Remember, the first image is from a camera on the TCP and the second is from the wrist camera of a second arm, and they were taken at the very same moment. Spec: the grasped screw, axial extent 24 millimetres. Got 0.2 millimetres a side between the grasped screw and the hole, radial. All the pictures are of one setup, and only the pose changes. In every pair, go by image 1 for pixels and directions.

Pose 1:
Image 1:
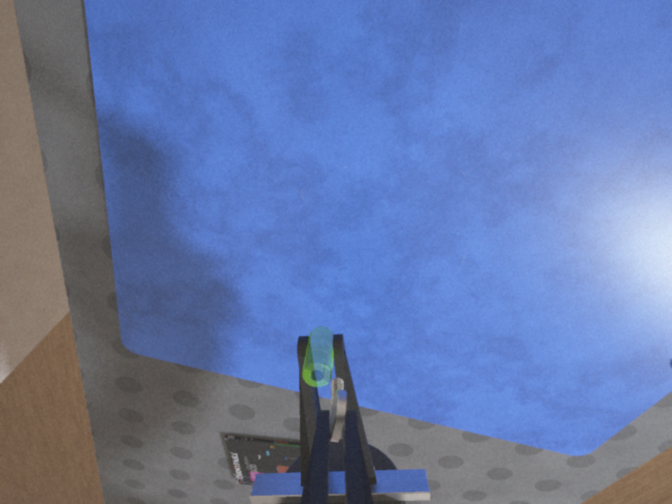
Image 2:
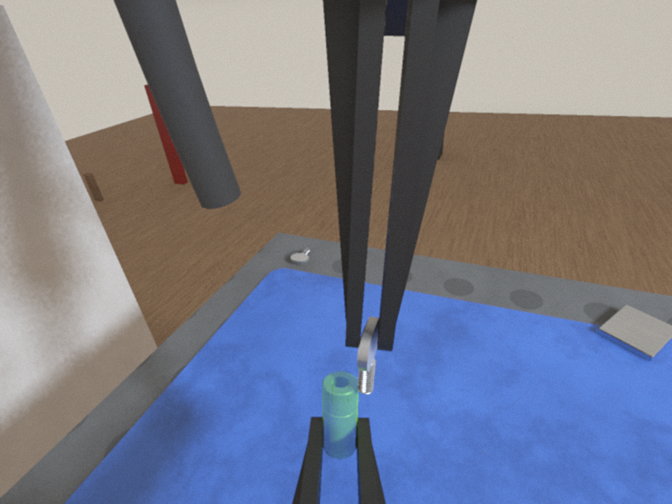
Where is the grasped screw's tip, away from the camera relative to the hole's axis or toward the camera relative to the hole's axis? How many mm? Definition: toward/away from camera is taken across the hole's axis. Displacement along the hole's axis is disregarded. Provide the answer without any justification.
away, 2.1 mm

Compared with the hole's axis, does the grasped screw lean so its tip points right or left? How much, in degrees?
left, 2°

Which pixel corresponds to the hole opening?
(316,375)

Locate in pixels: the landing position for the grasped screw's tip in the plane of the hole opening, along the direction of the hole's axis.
(337,381)

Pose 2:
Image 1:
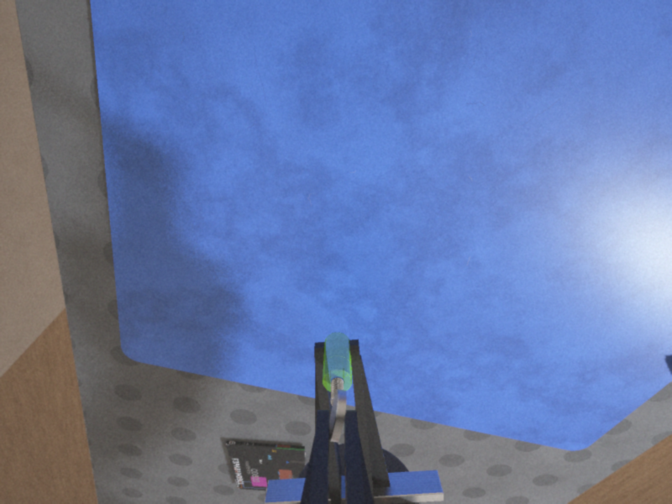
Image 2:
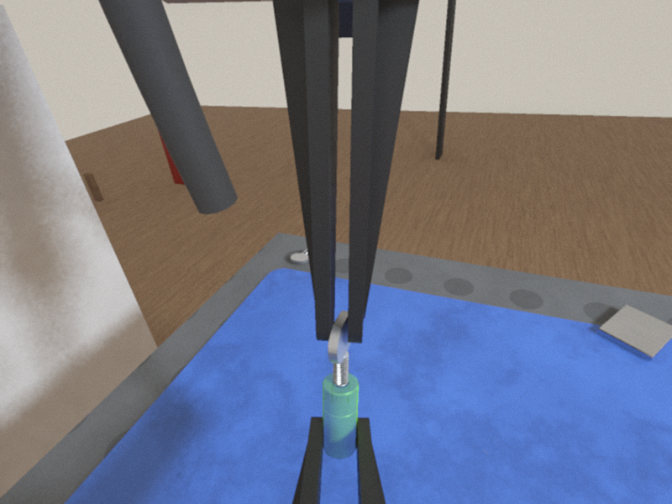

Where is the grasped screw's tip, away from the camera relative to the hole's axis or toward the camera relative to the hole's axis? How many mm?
0.0 mm

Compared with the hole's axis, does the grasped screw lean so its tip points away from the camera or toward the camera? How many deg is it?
0°

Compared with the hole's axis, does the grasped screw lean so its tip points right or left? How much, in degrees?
0°

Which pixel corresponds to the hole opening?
(337,382)

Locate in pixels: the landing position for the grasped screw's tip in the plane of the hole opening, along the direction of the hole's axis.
(337,382)
